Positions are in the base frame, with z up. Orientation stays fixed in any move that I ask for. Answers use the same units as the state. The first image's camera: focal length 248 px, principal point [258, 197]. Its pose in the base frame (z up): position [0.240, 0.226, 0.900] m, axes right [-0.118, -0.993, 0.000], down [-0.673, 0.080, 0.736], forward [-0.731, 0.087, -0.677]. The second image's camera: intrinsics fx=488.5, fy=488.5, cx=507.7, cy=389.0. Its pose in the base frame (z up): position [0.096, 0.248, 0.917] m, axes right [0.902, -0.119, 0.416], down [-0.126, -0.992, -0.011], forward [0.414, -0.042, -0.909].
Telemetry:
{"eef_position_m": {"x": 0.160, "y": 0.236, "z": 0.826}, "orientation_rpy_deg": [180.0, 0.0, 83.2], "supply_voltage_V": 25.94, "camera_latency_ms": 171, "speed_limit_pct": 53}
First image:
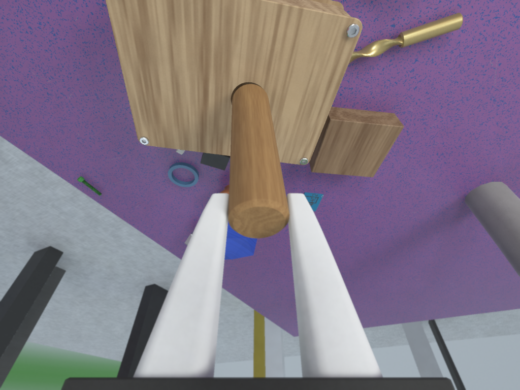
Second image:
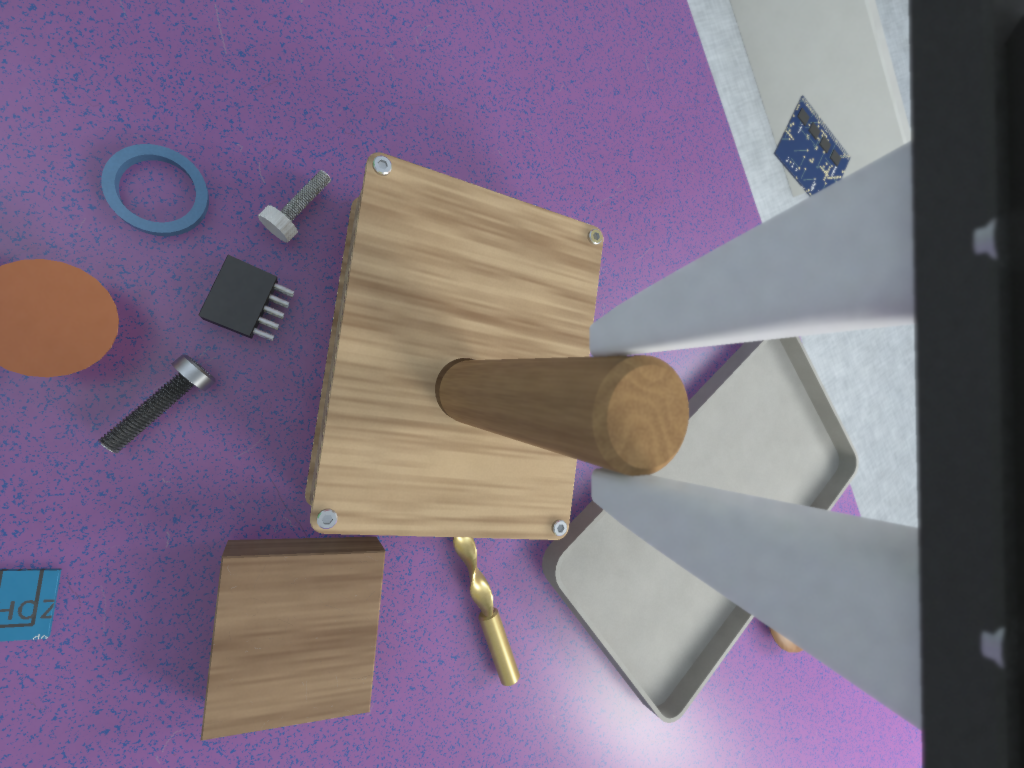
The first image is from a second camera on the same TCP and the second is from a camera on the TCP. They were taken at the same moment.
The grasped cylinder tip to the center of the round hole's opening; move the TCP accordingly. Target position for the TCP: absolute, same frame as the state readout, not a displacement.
{"x": 0.160, "y": 0.237, "z": 0.824}
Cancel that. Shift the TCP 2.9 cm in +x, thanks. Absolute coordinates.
{"x": 0.189, "y": 0.236, "z": 0.826}
